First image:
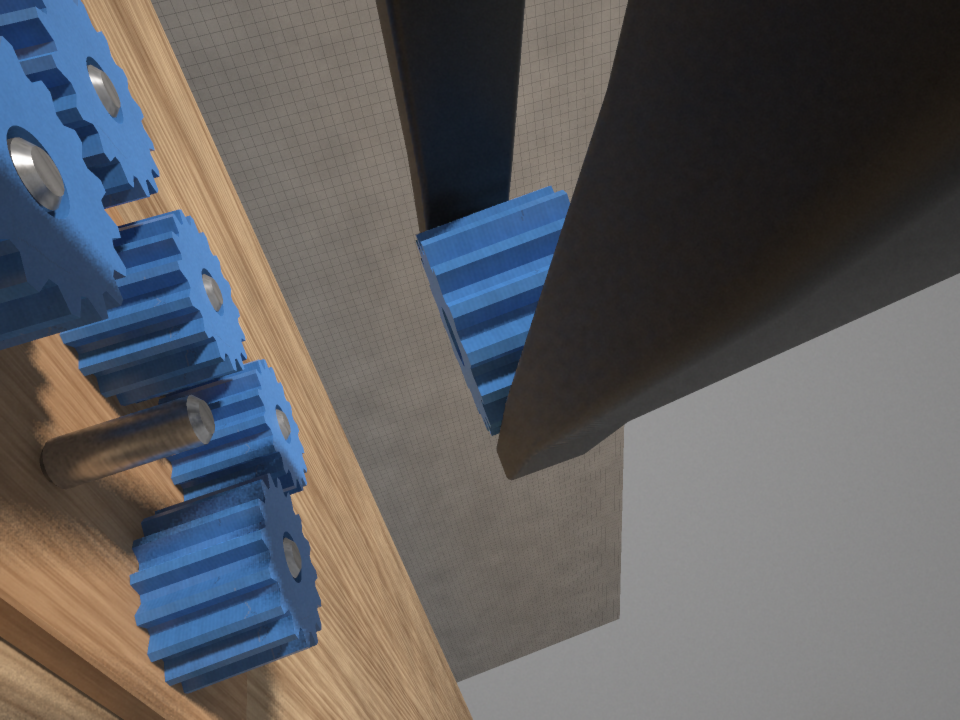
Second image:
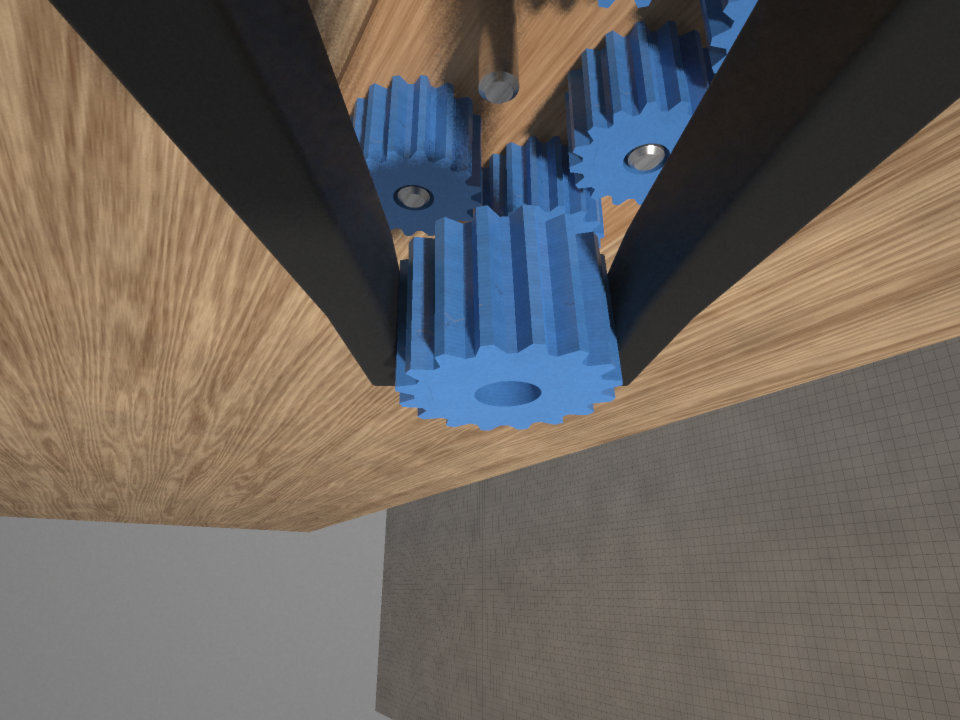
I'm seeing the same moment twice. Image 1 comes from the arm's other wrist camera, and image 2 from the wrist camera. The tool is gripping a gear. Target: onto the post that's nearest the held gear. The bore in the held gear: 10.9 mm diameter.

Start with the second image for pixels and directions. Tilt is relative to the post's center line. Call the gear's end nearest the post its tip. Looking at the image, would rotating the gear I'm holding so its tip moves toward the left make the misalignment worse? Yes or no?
Yes
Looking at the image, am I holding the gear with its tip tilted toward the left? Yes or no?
Yes
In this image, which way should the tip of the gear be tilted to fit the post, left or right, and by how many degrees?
Right, 2 degrees
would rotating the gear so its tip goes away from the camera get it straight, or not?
no
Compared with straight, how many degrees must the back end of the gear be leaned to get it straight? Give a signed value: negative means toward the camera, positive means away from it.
+4°
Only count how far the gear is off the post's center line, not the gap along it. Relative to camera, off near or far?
Near
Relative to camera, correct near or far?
Far
